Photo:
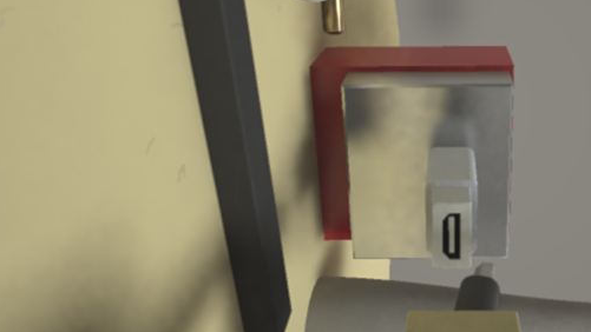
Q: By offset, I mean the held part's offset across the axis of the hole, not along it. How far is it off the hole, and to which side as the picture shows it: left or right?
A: 7.8 mm to the right
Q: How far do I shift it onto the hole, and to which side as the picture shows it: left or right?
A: 7.8 mm to the left
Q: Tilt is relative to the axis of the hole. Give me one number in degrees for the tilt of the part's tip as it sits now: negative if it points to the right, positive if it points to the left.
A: -9°
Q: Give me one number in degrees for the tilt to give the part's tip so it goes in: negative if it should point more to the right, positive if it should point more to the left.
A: +9°
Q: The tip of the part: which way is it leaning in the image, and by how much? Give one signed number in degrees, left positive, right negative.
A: -9°
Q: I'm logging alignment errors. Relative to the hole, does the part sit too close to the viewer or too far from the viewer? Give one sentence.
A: It sits too far from the viewer.
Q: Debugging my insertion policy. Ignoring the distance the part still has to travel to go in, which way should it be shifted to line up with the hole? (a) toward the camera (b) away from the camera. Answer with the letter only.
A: a
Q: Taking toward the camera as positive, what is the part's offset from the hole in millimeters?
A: -3.8 mm
